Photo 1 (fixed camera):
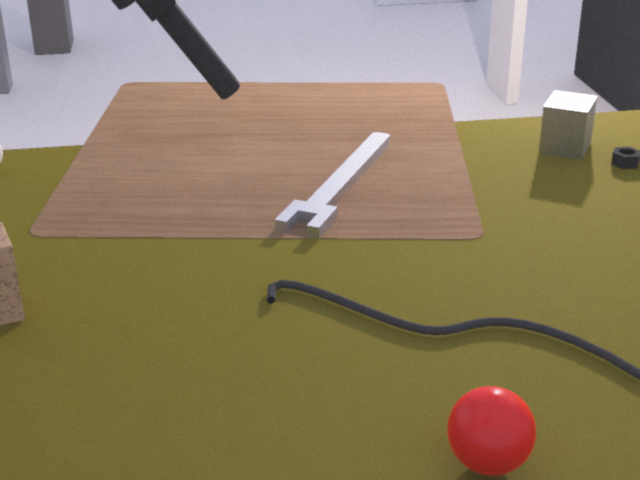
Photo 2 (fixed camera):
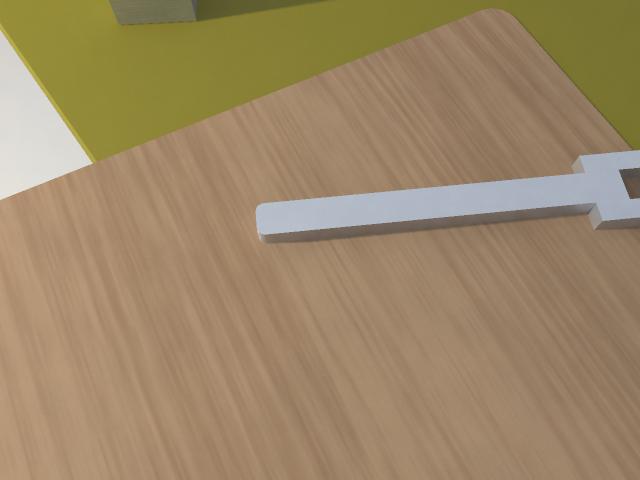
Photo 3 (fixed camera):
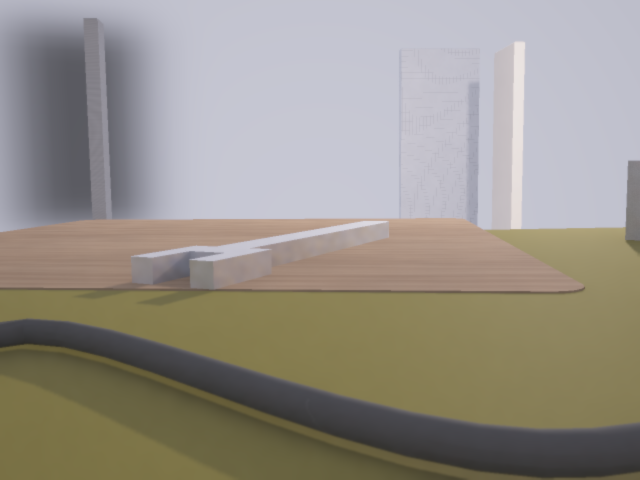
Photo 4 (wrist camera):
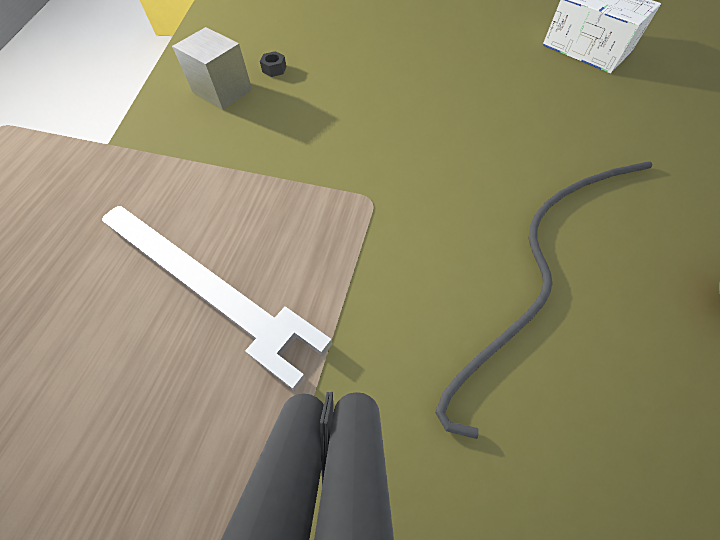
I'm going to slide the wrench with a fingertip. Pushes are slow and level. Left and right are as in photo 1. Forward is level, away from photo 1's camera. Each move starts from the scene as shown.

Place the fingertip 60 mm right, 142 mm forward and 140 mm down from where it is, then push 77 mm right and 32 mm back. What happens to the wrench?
It slides, and turns counterclockwise by about 30° (seen from above).

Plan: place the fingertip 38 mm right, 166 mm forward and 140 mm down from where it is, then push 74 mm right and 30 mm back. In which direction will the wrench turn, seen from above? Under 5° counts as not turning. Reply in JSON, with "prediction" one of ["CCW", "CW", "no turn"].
{"prediction": "CW"}

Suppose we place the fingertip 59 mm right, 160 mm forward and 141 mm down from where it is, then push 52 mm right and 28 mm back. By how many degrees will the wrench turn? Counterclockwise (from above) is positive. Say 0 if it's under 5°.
-20
